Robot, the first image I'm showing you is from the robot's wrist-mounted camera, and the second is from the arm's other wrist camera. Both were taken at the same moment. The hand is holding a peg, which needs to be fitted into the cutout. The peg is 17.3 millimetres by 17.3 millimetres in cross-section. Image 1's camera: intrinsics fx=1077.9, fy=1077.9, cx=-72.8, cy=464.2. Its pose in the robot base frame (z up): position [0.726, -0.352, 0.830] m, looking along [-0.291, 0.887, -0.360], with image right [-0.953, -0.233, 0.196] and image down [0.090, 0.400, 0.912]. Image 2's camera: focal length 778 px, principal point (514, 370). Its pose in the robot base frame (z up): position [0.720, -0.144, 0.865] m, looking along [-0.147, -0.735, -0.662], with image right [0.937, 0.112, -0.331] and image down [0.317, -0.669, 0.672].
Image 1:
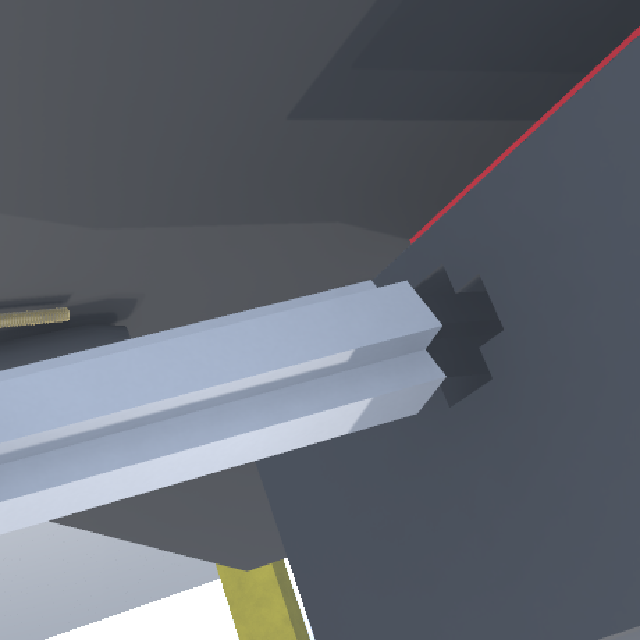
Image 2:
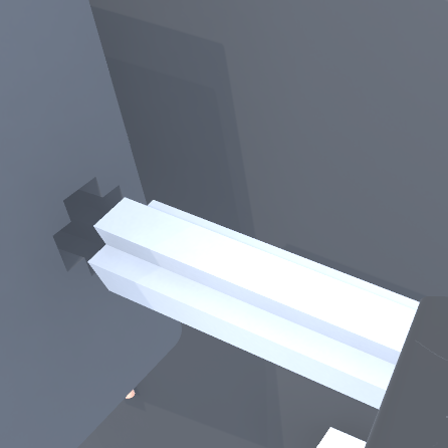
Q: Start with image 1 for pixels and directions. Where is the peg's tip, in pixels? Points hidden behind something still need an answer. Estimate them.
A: (398, 345)
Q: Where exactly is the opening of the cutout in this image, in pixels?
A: (446, 336)
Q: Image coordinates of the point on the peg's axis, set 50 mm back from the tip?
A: (65, 434)
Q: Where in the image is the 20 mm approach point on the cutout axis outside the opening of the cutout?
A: (322, 344)
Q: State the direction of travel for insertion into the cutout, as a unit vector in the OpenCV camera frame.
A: [0.95, -0.09, 0.29]
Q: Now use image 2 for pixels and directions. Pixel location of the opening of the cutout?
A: (93, 227)
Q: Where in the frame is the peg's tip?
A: (128, 243)
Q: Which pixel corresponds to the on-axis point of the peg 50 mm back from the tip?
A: (345, 333)
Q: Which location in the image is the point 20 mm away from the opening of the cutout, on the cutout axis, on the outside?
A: (185, 258)
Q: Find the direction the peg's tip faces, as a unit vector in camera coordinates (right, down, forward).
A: [-0.89, -0.35, 0.30]
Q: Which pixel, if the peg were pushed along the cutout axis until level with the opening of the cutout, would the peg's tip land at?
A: (90, 230)
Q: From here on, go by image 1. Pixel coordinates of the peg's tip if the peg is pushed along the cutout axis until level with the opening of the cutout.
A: (449, 341)
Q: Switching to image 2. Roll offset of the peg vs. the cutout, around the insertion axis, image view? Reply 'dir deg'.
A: ccw 11
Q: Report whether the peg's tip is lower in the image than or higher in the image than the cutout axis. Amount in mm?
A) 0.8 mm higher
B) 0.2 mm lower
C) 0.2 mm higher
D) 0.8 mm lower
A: D
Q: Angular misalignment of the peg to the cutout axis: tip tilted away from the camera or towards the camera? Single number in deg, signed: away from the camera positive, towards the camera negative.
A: +9
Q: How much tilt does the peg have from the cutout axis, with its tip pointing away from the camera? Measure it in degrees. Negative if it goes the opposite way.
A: +9
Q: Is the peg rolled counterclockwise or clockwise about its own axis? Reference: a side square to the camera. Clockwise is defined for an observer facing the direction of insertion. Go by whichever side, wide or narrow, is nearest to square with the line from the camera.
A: Clockwise
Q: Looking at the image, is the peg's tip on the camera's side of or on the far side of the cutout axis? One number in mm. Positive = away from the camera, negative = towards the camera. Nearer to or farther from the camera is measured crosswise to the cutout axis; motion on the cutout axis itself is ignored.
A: -0.5
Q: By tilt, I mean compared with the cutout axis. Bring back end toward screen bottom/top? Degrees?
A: Toward screen top, 3°
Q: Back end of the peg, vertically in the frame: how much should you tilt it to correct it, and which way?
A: 3°, up
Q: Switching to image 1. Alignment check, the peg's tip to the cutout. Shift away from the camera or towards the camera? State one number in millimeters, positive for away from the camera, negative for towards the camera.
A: +0.5
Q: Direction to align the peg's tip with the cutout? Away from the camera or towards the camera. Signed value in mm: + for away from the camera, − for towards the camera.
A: +0.5
